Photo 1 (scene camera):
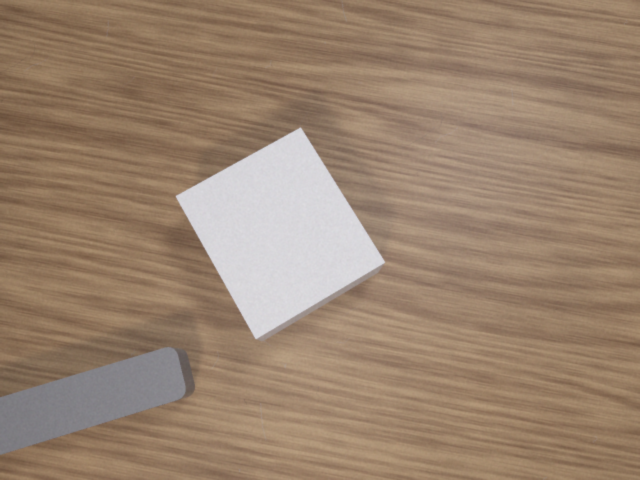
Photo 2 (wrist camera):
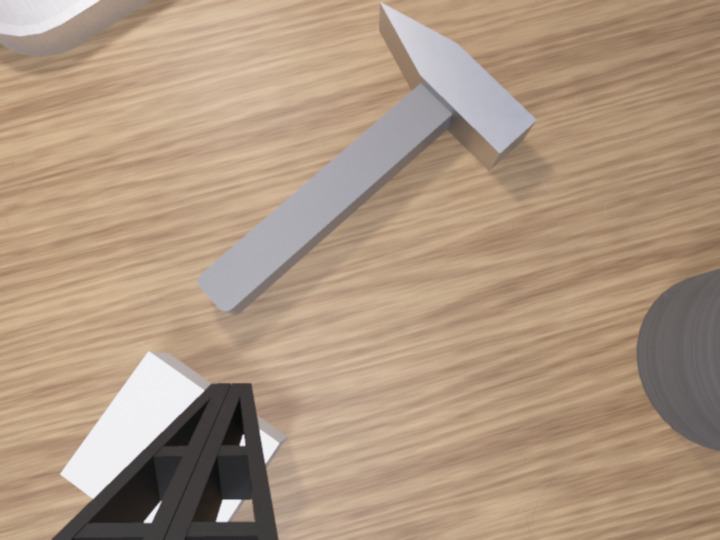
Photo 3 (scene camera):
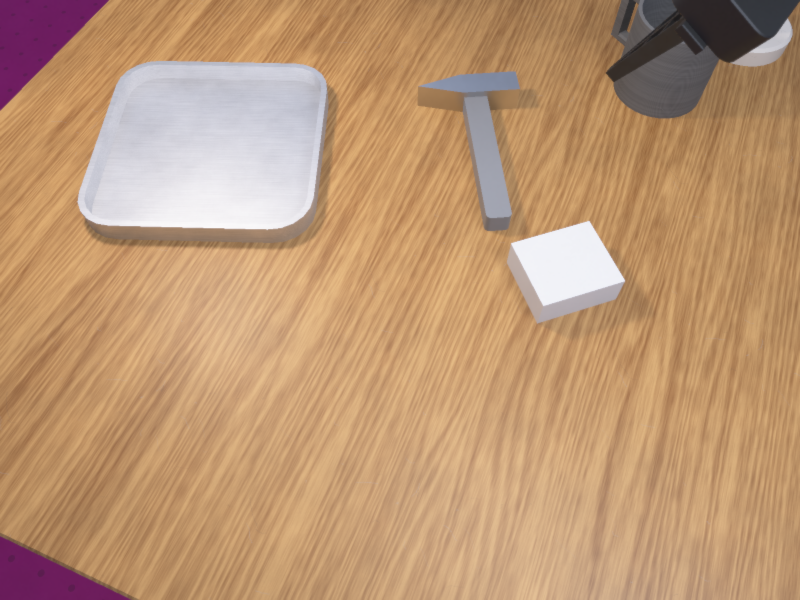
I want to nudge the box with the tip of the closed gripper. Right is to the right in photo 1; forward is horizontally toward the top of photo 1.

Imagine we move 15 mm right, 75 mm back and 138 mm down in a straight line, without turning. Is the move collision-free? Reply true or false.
true
